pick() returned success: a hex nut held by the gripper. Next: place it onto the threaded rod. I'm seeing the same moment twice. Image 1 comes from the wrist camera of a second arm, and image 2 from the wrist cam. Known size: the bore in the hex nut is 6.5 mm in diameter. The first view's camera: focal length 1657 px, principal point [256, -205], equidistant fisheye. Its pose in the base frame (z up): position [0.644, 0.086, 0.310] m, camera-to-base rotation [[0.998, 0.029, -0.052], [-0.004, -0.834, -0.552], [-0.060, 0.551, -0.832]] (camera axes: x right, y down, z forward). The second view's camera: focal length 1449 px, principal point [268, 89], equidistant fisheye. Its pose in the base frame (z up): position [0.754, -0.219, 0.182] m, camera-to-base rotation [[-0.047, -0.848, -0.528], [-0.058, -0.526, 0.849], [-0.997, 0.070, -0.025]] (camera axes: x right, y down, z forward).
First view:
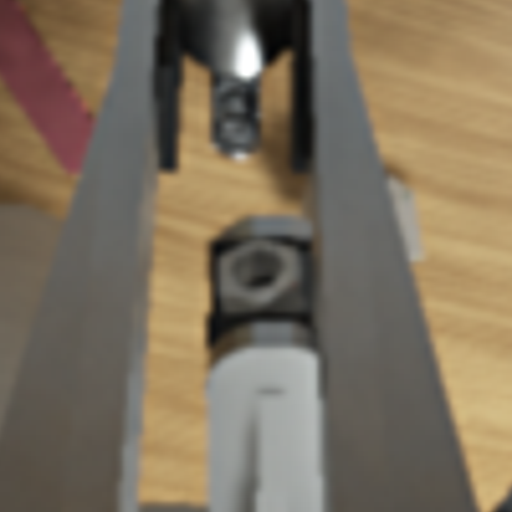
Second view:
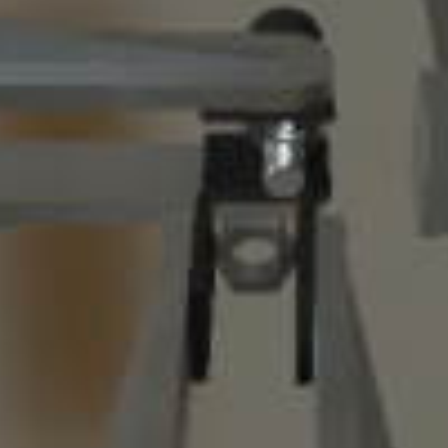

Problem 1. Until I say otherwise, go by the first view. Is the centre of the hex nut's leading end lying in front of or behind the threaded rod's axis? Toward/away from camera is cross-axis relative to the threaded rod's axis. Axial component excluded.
In front

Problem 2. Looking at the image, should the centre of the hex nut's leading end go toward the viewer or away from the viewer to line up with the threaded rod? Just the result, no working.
Away

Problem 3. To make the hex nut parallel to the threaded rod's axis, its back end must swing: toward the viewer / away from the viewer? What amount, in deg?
3° toward

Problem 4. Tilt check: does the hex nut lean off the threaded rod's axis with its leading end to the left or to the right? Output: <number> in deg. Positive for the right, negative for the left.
-9
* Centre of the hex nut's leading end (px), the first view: [257, 269]
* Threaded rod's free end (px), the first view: [236, 142]
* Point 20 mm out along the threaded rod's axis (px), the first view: [237, 263]
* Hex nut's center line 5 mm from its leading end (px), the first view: [263, 295]
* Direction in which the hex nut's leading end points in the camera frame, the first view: [-0.16, -0.83, -0.53]
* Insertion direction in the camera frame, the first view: [0.00, -0.87, -0.49]
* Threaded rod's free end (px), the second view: [283, 182]
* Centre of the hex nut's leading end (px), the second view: [254, 242]
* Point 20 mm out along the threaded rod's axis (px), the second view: [282, 271]
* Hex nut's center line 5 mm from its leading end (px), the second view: [255, 261]
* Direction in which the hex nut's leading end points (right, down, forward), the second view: [-0.04, -0.39, 0.92]
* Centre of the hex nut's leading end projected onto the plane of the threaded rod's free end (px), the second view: [257, 167]
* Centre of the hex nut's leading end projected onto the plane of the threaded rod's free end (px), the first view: [257, 164]
